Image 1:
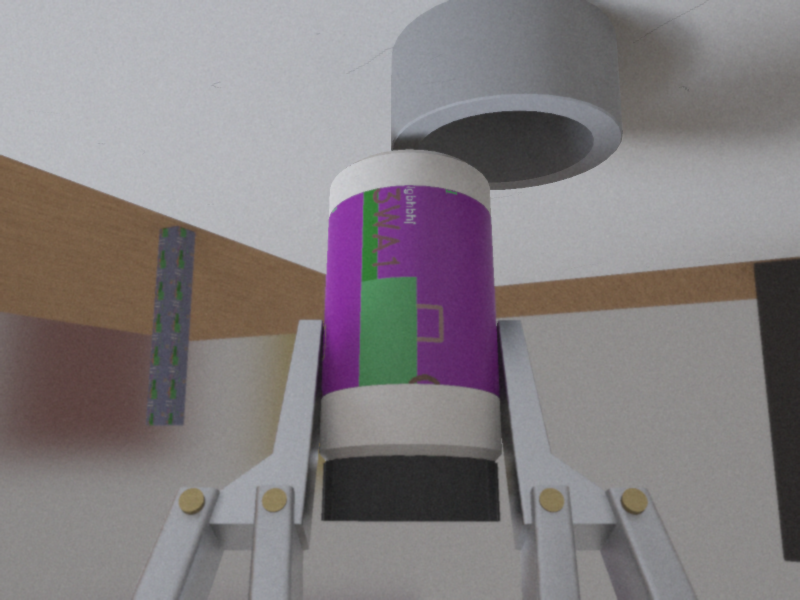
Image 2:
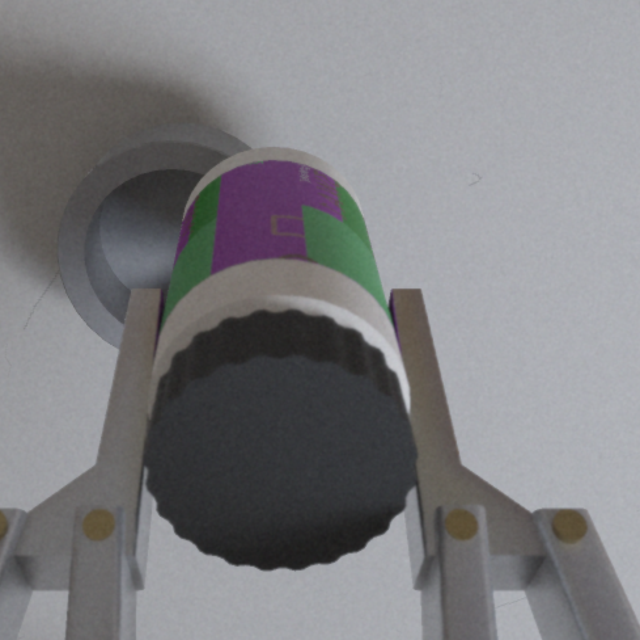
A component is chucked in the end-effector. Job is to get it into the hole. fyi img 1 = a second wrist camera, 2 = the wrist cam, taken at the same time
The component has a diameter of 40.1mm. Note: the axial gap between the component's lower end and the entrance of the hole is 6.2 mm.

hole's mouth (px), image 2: (174, 258)
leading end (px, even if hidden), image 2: (273, 230)

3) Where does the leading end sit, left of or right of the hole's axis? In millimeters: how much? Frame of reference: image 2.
21.1 mm right

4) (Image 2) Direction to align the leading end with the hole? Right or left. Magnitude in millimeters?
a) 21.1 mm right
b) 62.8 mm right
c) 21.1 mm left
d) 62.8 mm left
c
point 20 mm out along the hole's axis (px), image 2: (165, 288)
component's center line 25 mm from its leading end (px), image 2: (274, 283)
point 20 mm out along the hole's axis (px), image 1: (506, 230)
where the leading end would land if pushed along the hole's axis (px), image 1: (409, 164)
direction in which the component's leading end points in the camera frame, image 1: [0.00, -0.95, 0.32]
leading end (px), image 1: (409, 188)
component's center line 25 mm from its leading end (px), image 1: (410, 280)

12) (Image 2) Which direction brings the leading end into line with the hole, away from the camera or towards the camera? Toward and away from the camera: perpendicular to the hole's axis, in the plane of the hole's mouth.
away

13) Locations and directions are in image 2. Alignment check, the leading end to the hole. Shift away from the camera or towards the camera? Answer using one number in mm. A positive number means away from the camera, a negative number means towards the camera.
12.0

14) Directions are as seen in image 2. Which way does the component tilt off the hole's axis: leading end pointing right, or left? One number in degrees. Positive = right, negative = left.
-1

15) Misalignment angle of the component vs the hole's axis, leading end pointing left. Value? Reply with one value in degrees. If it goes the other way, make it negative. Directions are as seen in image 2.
1
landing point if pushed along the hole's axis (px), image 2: (272, 222)
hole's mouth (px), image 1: (504, 151)

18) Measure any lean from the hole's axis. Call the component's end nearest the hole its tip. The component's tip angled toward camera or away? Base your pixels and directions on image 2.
toward
